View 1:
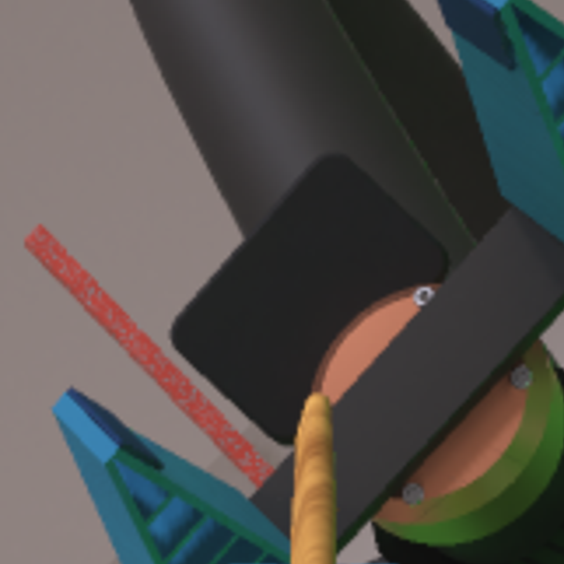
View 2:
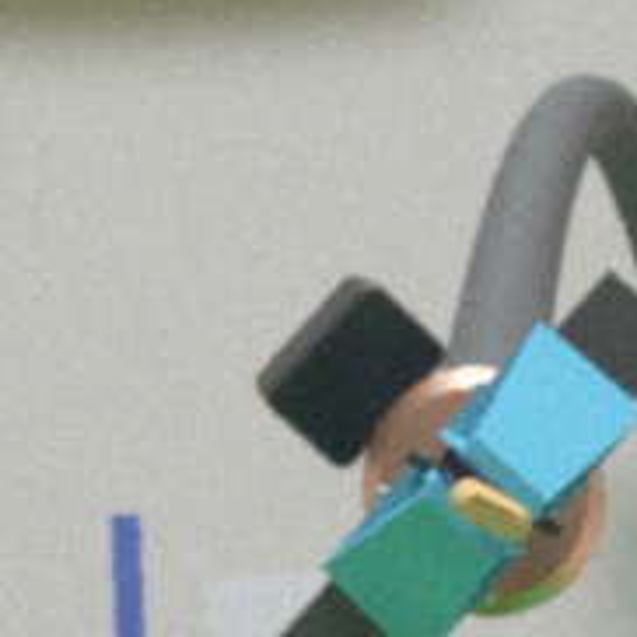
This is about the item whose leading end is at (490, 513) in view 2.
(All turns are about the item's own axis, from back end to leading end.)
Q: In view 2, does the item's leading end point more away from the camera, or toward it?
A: Toward
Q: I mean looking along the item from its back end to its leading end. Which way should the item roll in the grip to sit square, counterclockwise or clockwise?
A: Counterclockwise
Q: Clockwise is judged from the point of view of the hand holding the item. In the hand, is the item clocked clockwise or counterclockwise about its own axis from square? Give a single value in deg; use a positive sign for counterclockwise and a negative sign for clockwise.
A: -16.5
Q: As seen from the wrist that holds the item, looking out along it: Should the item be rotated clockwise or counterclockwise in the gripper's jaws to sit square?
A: Counterclockwise
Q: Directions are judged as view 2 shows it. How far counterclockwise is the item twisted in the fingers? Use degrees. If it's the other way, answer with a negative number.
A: 16.5
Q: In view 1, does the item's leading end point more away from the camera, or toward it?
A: Away
